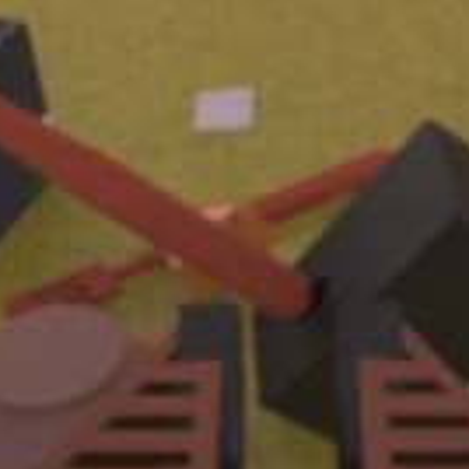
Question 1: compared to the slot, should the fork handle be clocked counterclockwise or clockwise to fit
clockwise
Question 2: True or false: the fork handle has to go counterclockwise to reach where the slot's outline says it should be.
False.
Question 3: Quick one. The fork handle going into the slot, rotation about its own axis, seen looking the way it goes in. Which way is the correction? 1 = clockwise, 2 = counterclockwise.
1
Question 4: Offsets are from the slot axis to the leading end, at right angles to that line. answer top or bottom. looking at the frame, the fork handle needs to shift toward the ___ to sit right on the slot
top
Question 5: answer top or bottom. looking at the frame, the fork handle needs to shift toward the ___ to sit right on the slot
top
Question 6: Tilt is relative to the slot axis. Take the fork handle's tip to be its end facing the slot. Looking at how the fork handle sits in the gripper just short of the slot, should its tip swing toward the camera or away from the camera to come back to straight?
Its tip should swing 2.6° away from the camera.
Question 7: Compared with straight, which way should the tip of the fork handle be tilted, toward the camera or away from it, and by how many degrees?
Away from the camera, 2.6°
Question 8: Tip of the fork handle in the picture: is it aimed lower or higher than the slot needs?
lower
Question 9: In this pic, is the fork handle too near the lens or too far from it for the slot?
Too near
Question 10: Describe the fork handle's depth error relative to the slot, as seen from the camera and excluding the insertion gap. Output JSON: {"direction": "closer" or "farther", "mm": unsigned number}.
{"direction": "closer", "mm": 3.5}
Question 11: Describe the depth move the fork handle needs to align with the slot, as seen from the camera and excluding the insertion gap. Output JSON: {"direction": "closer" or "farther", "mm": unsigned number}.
{"direction": "farther", "mm": 3.5}
